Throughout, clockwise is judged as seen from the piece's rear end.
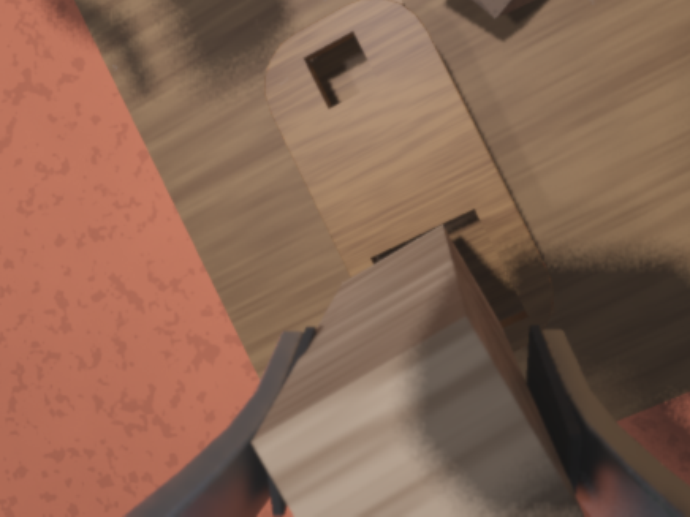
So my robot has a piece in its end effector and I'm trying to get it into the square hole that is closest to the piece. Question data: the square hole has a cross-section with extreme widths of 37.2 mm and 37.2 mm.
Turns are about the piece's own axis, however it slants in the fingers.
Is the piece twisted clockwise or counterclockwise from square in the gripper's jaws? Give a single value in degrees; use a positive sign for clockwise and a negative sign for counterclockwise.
-30.0
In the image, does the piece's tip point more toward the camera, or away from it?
Away
